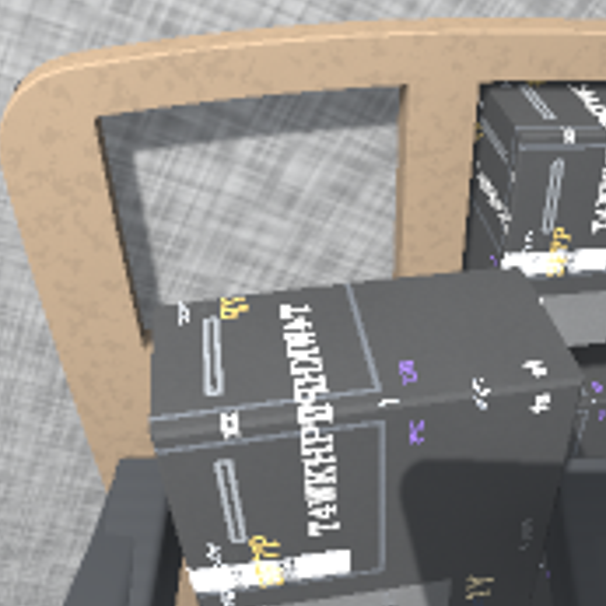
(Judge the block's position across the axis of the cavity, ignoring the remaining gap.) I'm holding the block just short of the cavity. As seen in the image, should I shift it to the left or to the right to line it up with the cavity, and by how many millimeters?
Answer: To the left, 6.6 mm

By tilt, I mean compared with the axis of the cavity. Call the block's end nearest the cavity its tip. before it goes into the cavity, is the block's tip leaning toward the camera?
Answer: no

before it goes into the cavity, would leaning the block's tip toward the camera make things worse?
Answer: no

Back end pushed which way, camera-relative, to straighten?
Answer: Away from the camera.

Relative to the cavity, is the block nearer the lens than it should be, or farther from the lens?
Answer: Farther

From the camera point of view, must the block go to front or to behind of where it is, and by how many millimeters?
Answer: To front, 5.0 mm

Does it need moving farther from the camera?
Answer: No.
